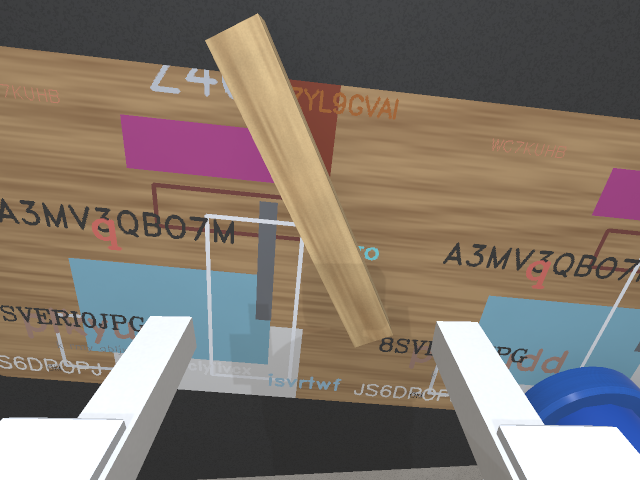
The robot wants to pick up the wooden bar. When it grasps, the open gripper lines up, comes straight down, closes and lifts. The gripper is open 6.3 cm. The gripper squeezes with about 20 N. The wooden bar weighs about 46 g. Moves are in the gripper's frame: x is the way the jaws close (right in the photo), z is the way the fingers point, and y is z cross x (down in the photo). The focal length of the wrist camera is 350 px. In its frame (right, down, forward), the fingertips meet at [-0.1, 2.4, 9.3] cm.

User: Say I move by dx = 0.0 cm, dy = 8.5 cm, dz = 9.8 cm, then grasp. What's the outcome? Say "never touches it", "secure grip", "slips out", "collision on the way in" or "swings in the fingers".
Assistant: collision on the way in
